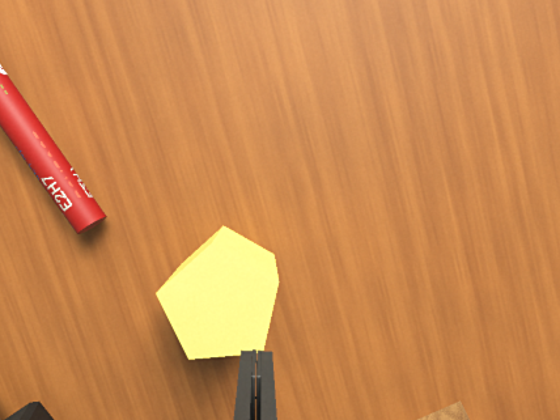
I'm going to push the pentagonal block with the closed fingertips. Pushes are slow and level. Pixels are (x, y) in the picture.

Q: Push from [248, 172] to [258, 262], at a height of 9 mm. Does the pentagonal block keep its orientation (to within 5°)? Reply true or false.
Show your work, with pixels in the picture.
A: In the picture, it goes mostly down.
The center of mass is at [225, 288]. Projected to the push's height, it's at [227, 279].
The push's line passes right of the center of mass.
Pushing down, right of the center of mass, turns it clockwise.
Answer: false
